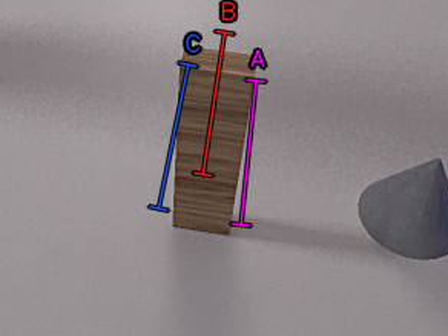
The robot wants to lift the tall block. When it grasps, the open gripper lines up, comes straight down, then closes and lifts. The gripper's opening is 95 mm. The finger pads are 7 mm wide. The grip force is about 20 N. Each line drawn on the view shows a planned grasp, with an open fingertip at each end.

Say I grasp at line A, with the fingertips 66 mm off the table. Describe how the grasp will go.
It's held firmly, and lifts cleanly.
